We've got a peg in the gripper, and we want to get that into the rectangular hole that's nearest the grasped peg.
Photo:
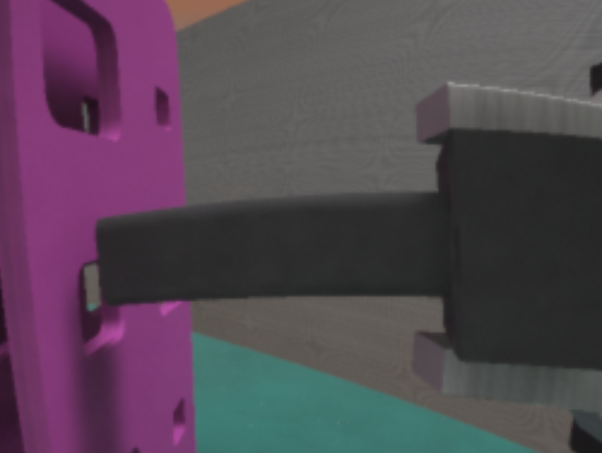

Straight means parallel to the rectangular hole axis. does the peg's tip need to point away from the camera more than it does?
no
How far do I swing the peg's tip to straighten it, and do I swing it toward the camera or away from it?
9.6°, toward the camera
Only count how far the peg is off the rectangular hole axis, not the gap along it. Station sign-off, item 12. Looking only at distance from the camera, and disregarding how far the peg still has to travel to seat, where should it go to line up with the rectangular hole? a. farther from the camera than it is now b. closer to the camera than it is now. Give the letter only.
a
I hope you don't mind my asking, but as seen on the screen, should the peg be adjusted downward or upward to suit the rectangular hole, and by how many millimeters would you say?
Downward, 9.5 mm
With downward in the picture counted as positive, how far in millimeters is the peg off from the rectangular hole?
-9.5 mm
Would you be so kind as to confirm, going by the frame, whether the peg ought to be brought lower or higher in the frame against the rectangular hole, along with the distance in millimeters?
Lower, 9.5 mm
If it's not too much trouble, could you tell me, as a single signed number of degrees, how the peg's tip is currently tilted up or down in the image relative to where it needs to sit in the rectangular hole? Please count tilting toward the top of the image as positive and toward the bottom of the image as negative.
-3.1°
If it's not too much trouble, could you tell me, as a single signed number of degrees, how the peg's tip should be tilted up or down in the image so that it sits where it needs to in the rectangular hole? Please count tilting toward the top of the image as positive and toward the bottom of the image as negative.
+3.1°
